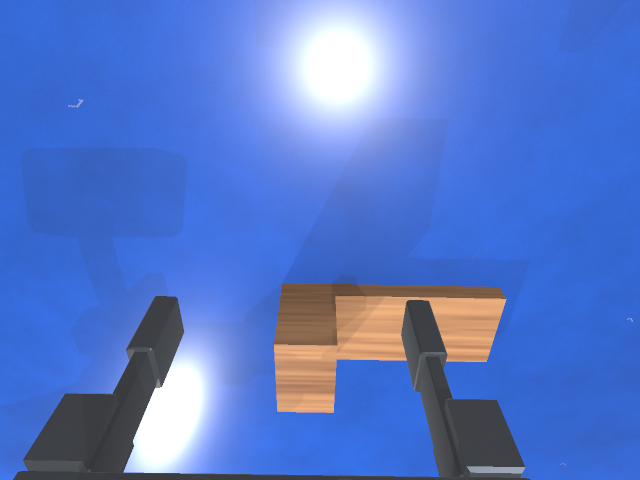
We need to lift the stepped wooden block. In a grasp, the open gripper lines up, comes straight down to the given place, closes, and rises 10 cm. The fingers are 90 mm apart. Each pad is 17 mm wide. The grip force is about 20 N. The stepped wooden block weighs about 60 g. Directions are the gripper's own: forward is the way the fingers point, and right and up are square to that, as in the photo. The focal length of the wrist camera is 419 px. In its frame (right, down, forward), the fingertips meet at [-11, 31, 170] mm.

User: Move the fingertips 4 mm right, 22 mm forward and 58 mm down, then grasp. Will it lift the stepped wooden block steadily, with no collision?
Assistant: Yes

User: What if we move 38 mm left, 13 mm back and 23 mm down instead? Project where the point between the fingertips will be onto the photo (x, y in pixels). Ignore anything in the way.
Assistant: [197, 378]

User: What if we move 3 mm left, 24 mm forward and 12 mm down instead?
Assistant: [290, 301]

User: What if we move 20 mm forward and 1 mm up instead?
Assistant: [295, 283]

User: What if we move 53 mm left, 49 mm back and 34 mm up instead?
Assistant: [77, 339]

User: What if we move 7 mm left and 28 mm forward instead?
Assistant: [280, 275]

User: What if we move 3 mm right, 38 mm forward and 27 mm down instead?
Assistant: [303, 307]

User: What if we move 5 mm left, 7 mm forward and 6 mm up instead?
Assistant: [279, 293]
